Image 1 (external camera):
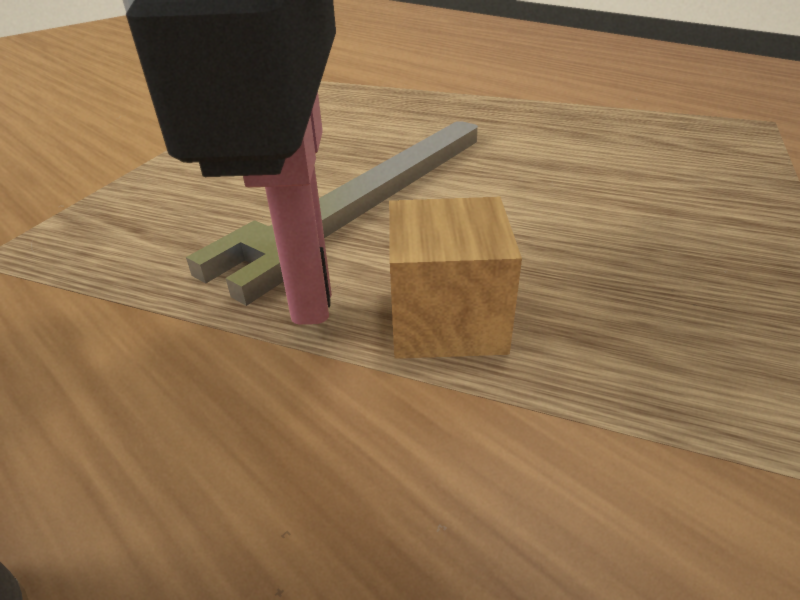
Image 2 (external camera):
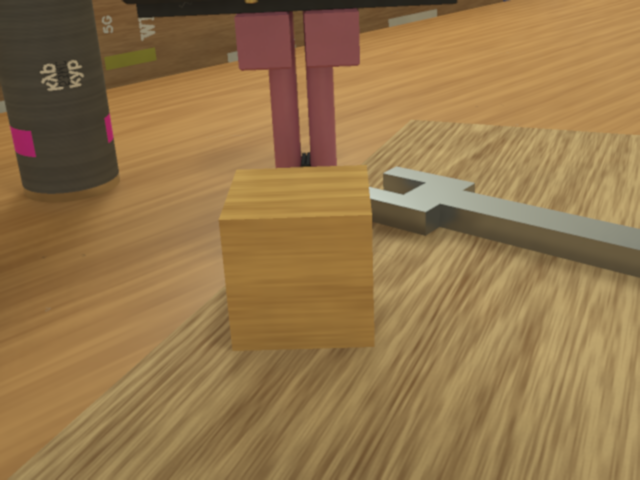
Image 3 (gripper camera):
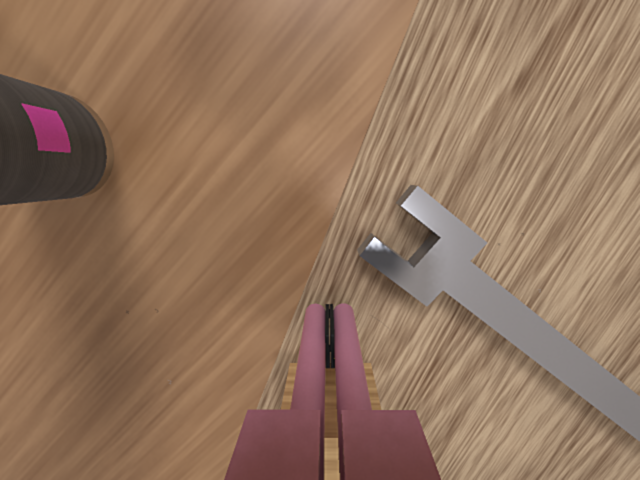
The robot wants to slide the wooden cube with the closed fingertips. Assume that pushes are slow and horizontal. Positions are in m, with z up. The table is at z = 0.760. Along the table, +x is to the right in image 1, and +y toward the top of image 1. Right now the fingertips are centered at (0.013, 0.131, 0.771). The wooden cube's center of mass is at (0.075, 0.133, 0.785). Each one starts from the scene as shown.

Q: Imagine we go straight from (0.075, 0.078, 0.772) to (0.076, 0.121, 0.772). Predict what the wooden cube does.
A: It slides along with almost no turn.

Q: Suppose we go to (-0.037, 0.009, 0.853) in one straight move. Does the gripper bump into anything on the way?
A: No.

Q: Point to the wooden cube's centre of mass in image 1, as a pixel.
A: (448, 276)

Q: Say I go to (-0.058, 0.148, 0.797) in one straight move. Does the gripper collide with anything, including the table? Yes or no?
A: No

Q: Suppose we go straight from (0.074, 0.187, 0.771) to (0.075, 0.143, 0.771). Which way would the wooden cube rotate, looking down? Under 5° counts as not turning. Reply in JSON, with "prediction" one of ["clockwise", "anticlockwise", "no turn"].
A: {"prediction": "no turn"}

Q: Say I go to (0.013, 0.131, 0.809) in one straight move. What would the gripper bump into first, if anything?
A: Nothing
